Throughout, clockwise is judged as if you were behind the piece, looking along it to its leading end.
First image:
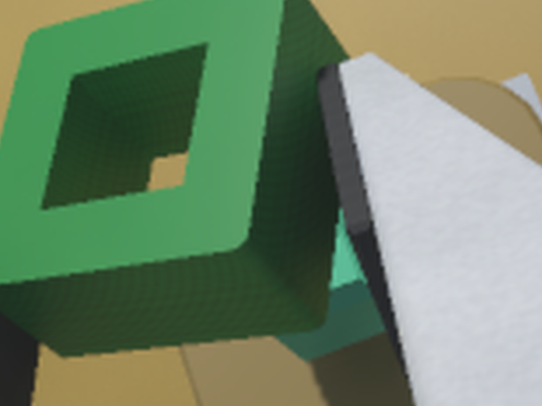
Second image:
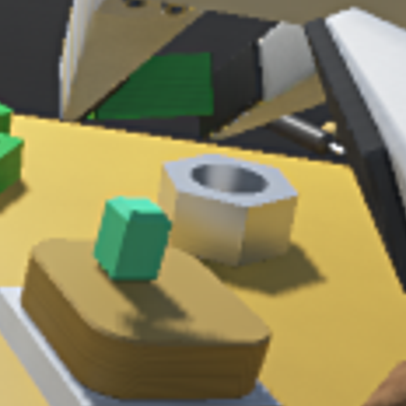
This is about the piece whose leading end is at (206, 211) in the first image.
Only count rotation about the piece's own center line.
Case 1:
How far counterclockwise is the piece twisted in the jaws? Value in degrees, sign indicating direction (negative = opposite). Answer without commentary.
-19
